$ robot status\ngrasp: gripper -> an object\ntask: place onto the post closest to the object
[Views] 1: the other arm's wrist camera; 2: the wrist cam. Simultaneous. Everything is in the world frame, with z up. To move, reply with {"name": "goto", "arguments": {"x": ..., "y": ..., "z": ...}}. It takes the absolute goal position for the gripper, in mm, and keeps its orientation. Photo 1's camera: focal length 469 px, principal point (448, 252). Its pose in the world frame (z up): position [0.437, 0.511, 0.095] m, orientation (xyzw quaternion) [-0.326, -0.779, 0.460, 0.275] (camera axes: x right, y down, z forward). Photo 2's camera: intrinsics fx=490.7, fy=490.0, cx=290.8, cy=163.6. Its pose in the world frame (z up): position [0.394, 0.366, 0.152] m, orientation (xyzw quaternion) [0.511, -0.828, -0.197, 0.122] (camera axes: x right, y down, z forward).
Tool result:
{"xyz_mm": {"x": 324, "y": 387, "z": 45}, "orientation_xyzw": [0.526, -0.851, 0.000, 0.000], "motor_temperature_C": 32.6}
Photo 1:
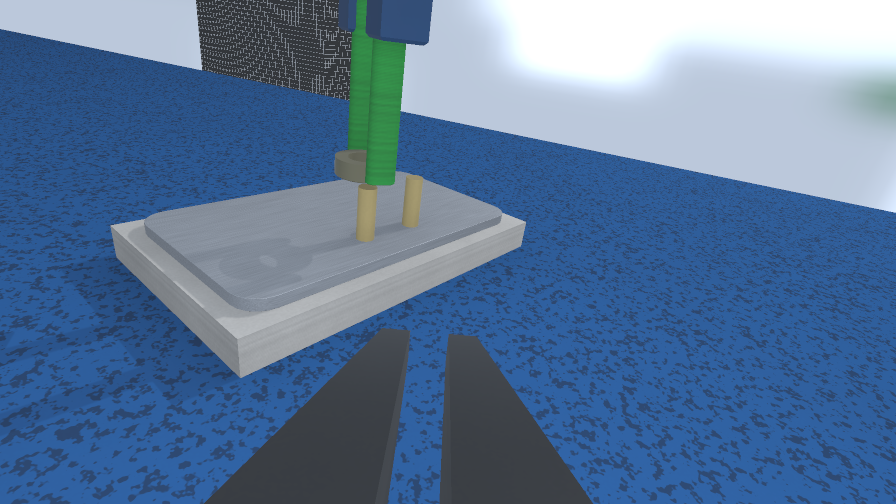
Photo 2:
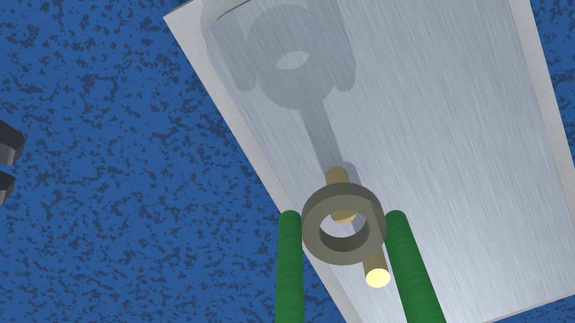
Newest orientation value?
[0.526, -0.851, 0.000, 0.000]
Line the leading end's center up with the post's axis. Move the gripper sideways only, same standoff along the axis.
{"name": "goto", "arguments": {"x": 322, "y": 387, "z": 45}}
